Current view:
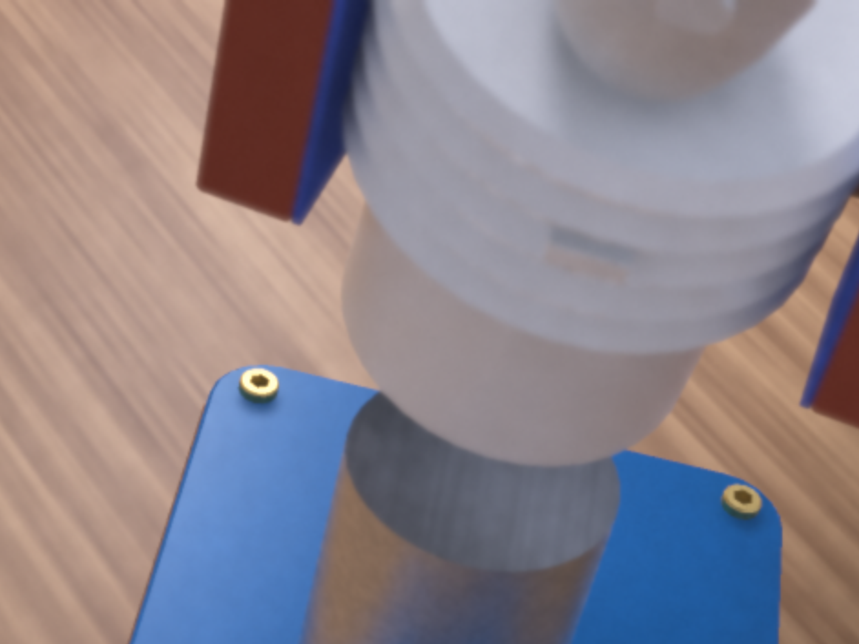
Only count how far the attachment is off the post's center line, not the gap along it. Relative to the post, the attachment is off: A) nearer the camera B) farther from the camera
A
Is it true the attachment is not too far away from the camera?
Yes
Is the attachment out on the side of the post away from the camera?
No
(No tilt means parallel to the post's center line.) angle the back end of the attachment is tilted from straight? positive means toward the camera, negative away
+10°
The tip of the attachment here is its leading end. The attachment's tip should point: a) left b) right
b
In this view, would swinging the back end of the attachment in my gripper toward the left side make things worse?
No
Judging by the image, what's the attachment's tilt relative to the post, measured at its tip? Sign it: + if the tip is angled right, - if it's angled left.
-5°
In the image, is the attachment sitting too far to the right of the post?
No
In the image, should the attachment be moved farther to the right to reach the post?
Yes
